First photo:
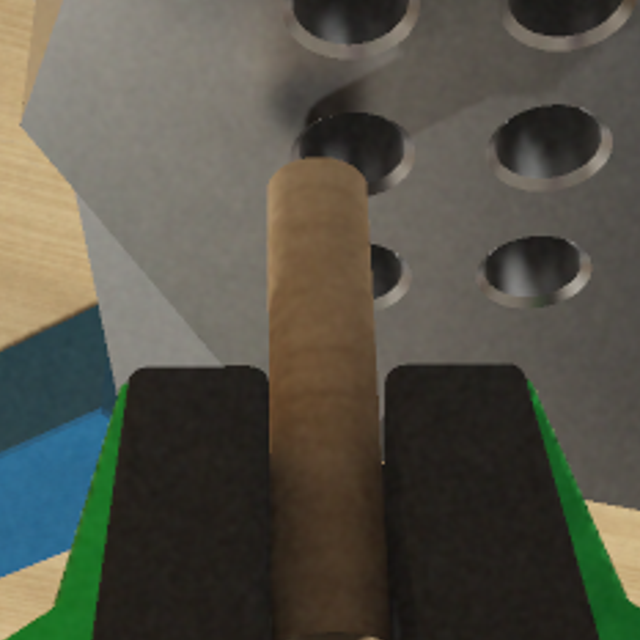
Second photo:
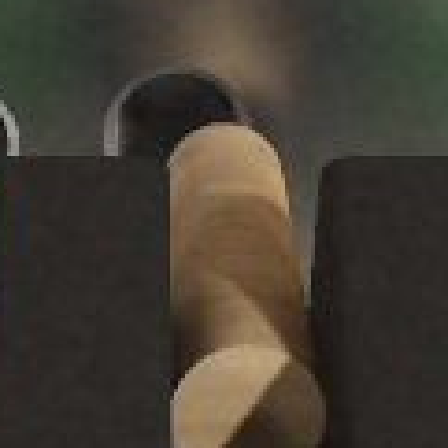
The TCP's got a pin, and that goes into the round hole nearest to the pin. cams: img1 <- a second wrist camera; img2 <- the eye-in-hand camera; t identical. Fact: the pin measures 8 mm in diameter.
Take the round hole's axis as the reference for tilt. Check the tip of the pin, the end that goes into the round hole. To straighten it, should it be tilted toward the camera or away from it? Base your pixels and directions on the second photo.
Toward the camera
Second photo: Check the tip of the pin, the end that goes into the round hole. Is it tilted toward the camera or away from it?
Away from it
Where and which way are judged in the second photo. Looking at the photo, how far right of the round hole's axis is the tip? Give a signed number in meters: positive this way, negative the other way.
0.0030
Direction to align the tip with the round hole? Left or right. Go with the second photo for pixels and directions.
Left
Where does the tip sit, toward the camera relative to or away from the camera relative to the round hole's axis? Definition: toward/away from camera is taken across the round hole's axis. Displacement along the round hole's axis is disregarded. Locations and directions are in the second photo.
Away
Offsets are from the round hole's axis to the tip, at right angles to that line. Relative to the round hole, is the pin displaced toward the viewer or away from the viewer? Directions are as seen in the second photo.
Away from the viewer
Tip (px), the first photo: (317, 189)
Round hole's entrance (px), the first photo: (352, 156)
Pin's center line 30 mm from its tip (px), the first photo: (327, 524)
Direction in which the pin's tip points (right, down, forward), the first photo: [-0.02, -0.80, 0.60]
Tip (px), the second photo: (223, 180)
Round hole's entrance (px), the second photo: (177, 137)
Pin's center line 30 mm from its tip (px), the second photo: (240, 345)
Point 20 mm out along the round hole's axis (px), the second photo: (181, 246)
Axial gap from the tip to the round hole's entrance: 0.0049 m
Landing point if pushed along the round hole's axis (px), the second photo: (221, 155)
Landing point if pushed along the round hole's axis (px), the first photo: (315, 145)
